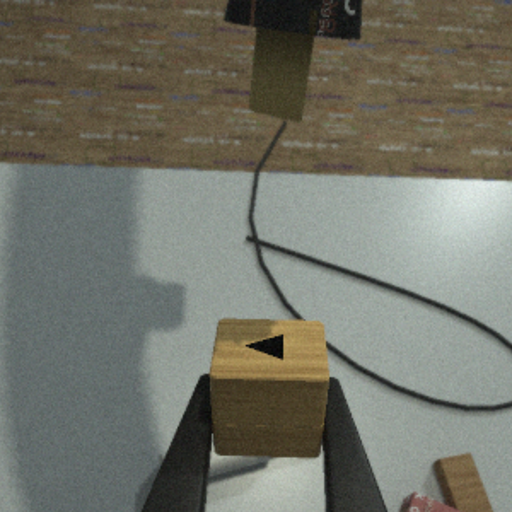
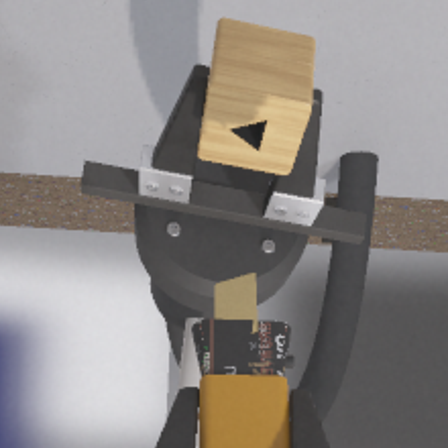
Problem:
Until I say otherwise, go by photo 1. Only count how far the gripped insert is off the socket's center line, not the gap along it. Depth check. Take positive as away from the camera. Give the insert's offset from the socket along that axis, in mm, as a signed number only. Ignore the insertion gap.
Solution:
+1.6
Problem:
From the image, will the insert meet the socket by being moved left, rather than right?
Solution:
Yes
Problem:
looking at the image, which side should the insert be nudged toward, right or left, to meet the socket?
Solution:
left
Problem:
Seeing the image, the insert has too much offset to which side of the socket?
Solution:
The right
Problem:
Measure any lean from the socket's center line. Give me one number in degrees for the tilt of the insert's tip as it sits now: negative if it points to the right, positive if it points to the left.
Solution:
+6°
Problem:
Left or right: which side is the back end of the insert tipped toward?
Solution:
Right
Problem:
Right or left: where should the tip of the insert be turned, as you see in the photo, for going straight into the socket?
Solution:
right
